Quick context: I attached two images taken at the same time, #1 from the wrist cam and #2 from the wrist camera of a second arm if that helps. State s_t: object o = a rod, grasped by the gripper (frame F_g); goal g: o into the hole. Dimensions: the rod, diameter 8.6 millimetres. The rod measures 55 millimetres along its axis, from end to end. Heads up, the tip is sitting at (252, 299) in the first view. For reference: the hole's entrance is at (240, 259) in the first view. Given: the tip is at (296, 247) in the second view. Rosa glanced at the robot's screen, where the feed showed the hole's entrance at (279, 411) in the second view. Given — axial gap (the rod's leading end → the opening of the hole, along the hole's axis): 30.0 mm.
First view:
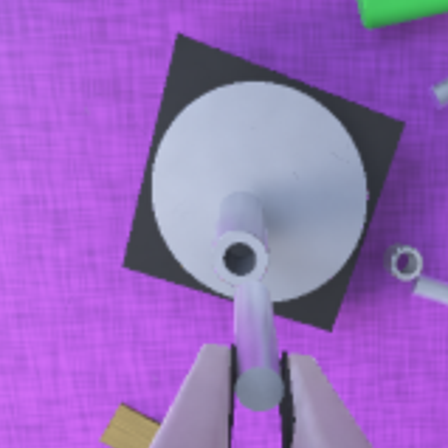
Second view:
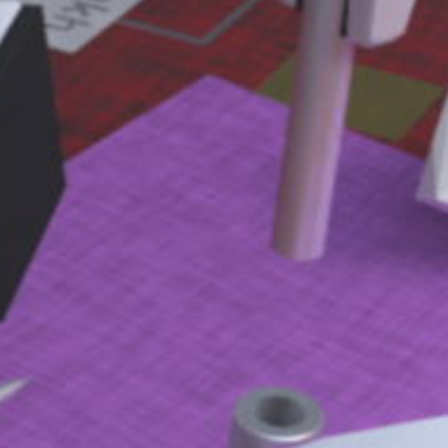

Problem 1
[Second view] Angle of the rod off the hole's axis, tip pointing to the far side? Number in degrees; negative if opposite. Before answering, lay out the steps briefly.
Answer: If it were straight, the rod would be seen about 60° from end-on
It's seen about 61° from end-on
Its rear end leans 61 - 60 = 1° to the far side, so its tip points to the near side
Answer: -1
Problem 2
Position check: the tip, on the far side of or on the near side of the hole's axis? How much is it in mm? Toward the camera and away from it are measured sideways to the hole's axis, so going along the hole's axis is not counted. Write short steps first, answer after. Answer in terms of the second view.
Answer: The second view: tip at (296, 247), hole at (279, 411)
The first view: tip at (252, 299), hole at (240, 259)
Let g be the gap along the axis, d the offset away from the second view's camera, and s the offset to the right in the second view
s ≈ -1.7 mm
In the second view it looks 26.3 mm out along the axis: 0.82 g + 0.57 d = 26.3
In the first view it looks 3.2 mm across the axis (right is positive): 0.61 d - 0.79 s = 3.2
Solving: g = 30.0 mm, d = 3.0 mm
Answer: Far side, 3.0 mm
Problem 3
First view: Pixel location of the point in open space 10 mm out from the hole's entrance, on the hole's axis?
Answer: (239, 269)
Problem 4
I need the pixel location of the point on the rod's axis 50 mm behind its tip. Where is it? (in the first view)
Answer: (259, 378)
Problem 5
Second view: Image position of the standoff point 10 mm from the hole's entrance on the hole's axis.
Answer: (287, 361)
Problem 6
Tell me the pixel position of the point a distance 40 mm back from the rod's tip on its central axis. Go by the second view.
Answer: (330, 20)
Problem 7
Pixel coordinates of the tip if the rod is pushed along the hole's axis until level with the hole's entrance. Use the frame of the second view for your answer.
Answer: (270, 400)
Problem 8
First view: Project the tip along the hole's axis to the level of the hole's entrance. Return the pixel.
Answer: (252, 265)
